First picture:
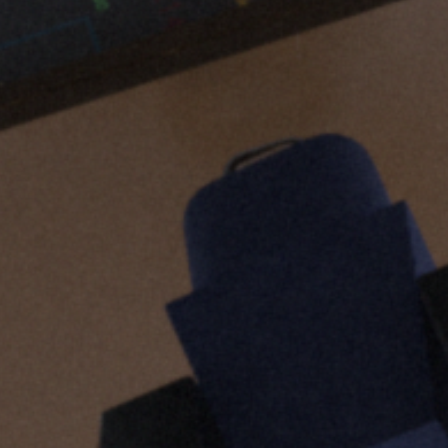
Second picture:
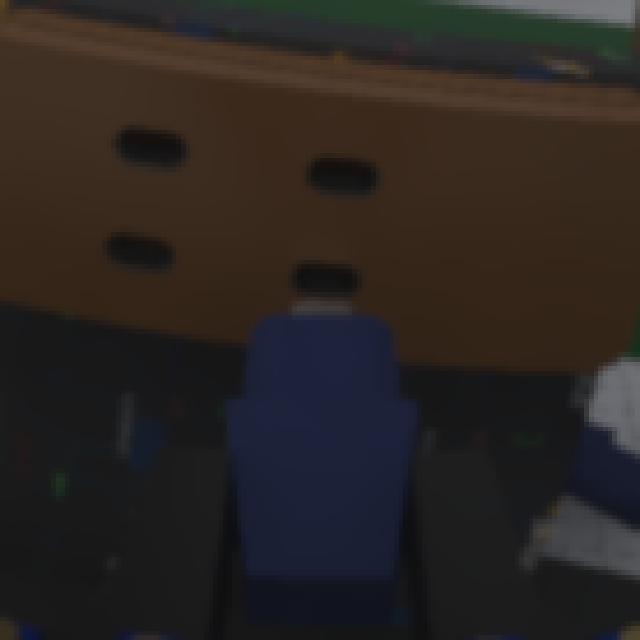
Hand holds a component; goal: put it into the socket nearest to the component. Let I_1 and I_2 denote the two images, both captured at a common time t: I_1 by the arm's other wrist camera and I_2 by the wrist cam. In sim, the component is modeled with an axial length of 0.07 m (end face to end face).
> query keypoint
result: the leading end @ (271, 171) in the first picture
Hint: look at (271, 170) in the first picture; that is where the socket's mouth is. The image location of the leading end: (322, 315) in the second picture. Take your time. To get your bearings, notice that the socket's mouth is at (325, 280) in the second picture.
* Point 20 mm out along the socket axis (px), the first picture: (290, 238)
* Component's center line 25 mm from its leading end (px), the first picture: (297, 262)
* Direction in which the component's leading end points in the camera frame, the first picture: [0.00, -0.42, 0.91]
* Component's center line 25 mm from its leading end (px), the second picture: (321, 397)
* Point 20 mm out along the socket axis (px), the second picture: (325, 340)
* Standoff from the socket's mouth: 7.2 mm
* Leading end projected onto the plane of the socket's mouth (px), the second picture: (322, 294)
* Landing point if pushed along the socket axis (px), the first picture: (265, 149)
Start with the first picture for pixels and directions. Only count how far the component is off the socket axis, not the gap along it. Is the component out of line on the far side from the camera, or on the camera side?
On the camera side, 3.0 mm.
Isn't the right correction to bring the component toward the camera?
No
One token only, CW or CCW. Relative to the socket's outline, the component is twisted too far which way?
CCW
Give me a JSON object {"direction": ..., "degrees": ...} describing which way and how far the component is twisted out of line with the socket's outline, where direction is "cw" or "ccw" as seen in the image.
{"direction": "ccw", "degrees": 7.4}
